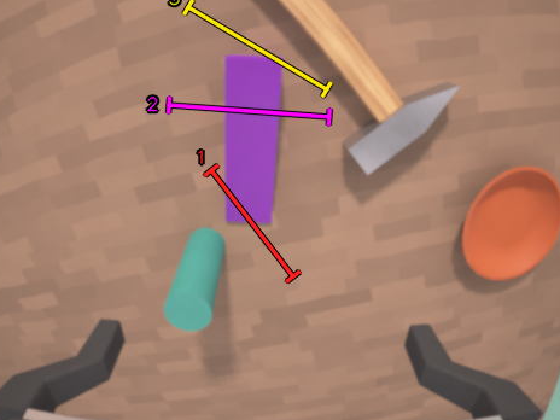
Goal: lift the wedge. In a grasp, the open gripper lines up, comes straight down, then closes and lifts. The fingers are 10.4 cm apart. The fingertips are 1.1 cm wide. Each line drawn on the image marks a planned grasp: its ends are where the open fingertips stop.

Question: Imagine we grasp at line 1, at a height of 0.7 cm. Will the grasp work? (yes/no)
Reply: no
